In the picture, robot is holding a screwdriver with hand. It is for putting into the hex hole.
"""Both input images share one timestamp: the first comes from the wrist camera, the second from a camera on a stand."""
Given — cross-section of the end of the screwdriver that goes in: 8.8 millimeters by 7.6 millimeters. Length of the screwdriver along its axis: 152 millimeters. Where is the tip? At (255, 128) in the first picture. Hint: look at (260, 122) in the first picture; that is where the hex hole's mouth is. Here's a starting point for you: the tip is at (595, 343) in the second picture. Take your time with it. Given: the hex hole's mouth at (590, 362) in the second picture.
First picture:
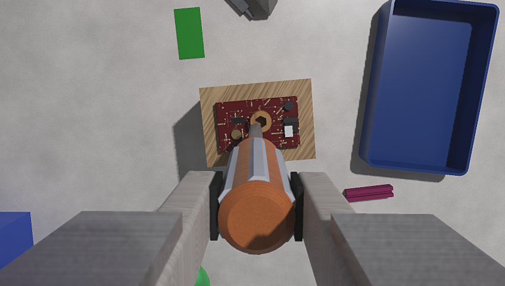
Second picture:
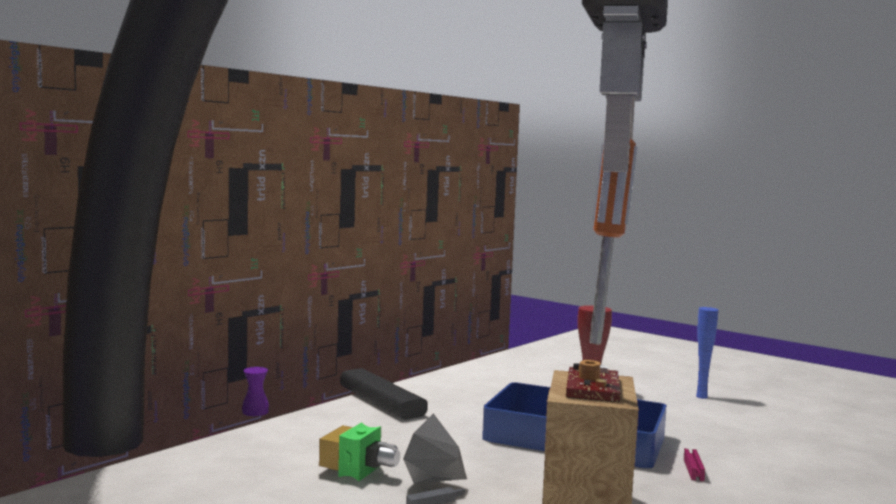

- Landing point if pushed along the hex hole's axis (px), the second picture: (593, 364)
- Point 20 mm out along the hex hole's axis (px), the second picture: (591, 336)
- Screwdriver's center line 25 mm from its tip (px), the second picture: (599, 310)
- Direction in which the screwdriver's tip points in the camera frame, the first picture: [0.01, -0.21, 0.98]
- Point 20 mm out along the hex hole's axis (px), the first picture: (261, 124)
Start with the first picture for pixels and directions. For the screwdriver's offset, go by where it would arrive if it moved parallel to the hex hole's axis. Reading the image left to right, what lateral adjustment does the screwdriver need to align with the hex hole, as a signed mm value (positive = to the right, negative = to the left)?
+3.9 mm
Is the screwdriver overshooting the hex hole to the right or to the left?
left
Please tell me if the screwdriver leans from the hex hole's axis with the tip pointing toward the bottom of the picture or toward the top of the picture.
Up
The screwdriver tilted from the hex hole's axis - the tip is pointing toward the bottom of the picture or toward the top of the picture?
Up
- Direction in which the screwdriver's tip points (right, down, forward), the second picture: [-0.10, 0.99, 0.13]
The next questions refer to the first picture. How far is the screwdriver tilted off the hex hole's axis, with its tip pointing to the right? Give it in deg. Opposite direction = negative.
-0.4
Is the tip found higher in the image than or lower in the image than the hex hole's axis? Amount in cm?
Lower, 0.31 cm
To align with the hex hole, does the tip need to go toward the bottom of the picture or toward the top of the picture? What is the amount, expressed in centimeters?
Up, 0.31 cm
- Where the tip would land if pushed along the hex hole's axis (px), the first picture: (255, 126)
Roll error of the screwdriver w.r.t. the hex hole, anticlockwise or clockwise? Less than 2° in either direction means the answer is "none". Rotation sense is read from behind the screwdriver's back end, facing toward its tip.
Clockwise
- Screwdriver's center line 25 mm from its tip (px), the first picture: (255, 136)
